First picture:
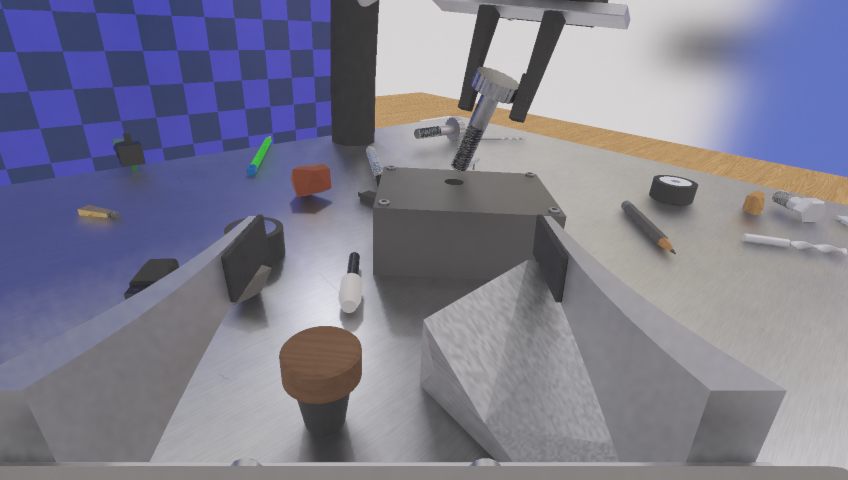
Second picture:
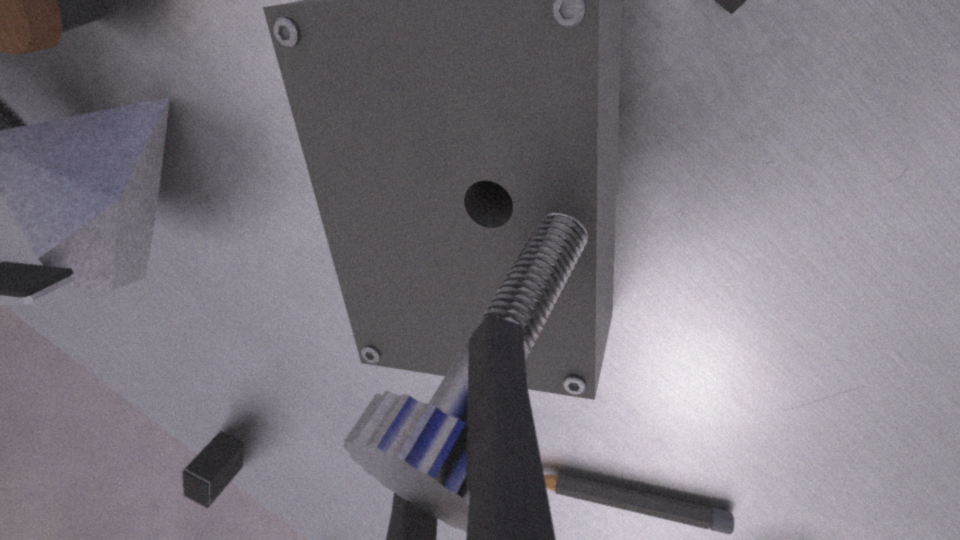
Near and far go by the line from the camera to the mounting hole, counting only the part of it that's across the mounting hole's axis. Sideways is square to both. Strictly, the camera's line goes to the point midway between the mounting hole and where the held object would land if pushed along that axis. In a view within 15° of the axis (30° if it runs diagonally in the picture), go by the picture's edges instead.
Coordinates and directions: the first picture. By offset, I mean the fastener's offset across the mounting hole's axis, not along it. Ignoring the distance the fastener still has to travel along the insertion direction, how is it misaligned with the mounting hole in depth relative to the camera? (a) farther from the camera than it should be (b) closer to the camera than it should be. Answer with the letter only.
a
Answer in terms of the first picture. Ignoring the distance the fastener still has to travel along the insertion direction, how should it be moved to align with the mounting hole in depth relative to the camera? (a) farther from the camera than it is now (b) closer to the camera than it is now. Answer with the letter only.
b
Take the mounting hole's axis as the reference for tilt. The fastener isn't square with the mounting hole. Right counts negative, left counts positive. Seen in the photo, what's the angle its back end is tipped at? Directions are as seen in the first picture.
-17.7°
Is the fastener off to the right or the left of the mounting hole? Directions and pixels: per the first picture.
It's off to the right.
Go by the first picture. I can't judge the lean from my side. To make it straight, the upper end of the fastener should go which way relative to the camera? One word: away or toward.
away
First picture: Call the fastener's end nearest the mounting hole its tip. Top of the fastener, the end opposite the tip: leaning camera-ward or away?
Camera-ward
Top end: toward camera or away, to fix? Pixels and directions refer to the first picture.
away
